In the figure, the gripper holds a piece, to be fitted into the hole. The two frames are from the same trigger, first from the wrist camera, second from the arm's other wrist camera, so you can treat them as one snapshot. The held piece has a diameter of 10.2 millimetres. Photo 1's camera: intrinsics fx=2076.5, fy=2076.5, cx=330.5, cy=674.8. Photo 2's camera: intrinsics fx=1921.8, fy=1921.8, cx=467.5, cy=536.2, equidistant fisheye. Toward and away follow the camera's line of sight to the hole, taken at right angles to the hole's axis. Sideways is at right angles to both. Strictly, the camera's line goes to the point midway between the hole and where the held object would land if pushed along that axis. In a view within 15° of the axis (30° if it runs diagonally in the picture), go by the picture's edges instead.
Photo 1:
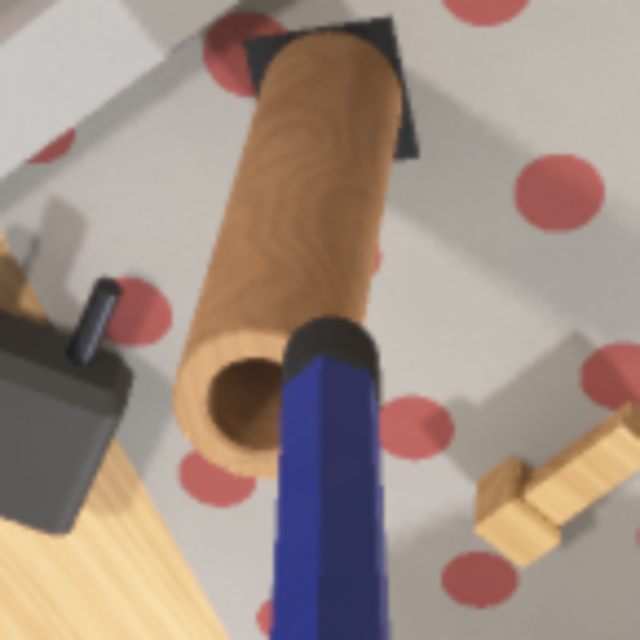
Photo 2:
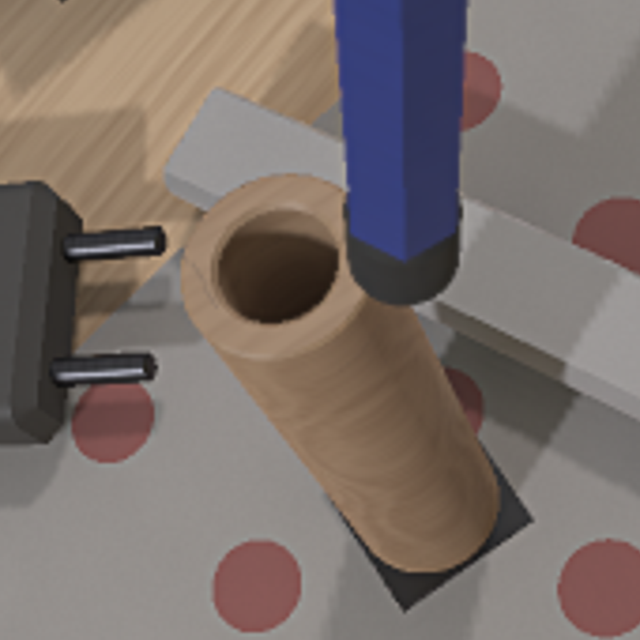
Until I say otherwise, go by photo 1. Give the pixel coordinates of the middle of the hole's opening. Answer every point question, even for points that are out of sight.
(259, 407)
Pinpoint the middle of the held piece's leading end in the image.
(331, 358)
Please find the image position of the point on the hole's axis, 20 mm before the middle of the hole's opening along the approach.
(234, 512)
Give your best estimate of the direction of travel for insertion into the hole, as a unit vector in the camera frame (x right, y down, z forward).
[0.10, -0.64, 0.76]
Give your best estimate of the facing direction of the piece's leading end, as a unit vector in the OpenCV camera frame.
[0.00, -0.51, 0.86]
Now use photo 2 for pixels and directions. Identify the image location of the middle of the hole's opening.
(276, 263)
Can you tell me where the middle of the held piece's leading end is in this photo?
(403, 258)
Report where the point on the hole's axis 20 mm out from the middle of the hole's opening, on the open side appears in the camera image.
(218, 171)
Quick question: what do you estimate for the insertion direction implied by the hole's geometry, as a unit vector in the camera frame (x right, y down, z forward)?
[0.16, 0.27, 0.95]
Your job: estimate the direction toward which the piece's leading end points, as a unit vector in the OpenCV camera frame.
[-0.03, 0.24, 0.97]
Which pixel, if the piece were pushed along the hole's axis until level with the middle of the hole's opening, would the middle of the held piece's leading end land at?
(419, 292)
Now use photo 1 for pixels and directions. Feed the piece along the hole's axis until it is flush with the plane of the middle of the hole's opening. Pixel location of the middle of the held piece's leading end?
(338, 319)
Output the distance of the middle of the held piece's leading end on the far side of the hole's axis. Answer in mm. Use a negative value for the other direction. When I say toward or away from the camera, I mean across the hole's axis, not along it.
-13
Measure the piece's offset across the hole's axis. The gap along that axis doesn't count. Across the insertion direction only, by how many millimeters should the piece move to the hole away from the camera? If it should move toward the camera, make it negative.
+13 mm
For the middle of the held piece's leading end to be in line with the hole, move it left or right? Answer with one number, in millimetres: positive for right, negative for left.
-6
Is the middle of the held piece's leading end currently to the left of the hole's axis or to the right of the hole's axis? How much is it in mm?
right, 6 mm
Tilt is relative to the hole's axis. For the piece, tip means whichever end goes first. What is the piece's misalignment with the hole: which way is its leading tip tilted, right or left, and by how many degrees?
Left, 4 degrees
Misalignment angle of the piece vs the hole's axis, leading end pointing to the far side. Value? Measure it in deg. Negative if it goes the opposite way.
10
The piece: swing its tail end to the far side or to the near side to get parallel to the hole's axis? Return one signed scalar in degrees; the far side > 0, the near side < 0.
10
